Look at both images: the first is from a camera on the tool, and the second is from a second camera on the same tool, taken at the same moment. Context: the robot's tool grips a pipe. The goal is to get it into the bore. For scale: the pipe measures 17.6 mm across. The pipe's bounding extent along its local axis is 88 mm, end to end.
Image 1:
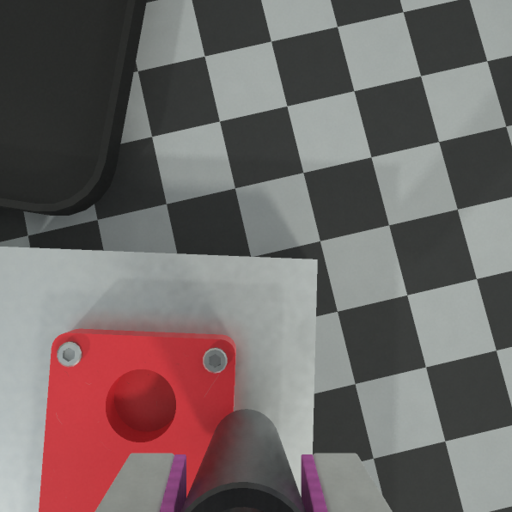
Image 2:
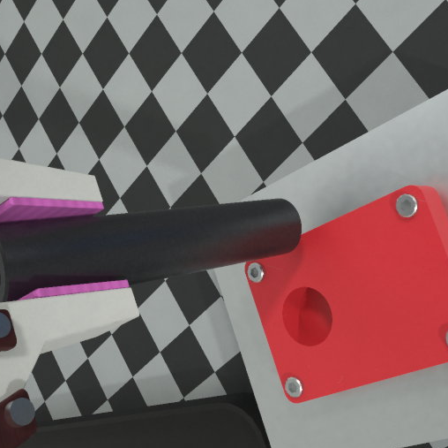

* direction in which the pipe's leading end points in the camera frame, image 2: [0.64, -0.11, 0.76]
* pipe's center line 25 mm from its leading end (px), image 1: (245, 463)
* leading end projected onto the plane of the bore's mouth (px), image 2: (294, 225)
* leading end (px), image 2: (280, 226)
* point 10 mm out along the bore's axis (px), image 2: (289, 322)
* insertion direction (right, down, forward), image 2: [0.54, -0.05, 0.84]
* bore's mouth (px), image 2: (306, 316)
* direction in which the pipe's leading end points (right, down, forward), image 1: [0.01, 0.25, 0.97]
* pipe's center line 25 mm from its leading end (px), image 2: (220, 235)
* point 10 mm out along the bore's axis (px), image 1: (133, 414)
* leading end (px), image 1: (246, 445)

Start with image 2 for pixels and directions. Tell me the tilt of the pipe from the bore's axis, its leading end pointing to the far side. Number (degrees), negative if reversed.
-7

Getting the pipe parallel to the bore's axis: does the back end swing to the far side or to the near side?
near side
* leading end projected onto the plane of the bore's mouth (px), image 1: (246, 436)

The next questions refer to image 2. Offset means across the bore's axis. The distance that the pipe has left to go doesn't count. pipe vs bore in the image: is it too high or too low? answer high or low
high

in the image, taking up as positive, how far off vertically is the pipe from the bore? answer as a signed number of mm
+29.6 mm
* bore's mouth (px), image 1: (140, 405)
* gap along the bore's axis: 7.7 mm

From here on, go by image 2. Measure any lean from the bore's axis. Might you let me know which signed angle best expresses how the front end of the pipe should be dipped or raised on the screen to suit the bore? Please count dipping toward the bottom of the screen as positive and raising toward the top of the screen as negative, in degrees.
+2°

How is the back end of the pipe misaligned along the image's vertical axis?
Tilted down

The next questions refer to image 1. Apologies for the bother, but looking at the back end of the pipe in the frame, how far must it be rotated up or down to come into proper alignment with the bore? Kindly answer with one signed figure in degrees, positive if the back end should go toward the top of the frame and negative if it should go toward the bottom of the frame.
-8°

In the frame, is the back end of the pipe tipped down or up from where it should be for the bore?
up
